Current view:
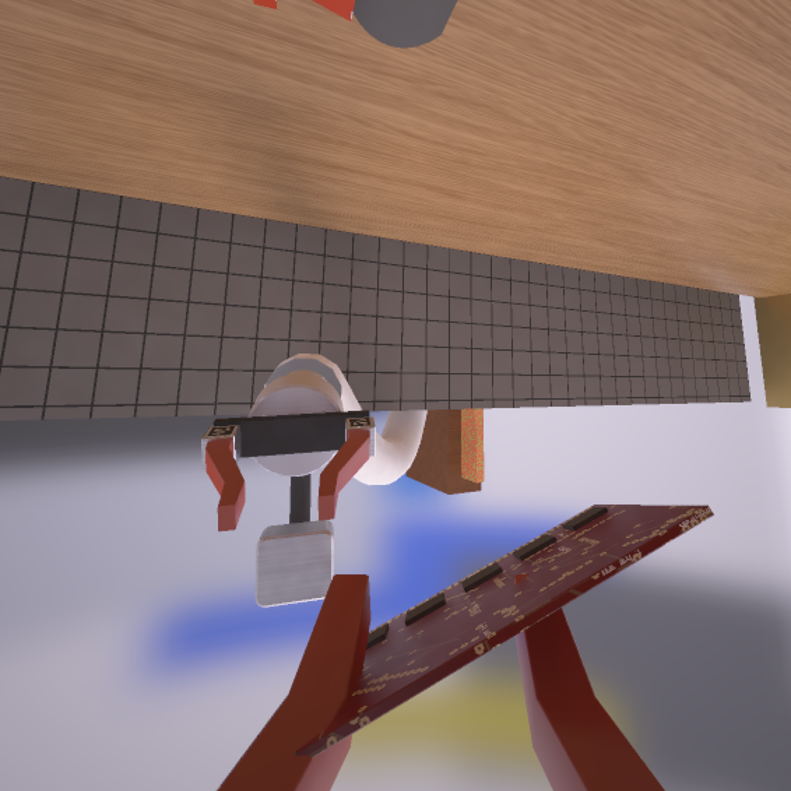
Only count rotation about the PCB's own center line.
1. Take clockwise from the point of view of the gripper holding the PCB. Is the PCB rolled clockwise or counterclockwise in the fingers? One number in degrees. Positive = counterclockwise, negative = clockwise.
25
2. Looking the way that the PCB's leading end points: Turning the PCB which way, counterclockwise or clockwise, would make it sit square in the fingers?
Clockwise
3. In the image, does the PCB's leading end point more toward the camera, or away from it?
Away
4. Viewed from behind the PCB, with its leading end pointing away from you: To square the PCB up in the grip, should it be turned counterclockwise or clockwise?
Clockwise
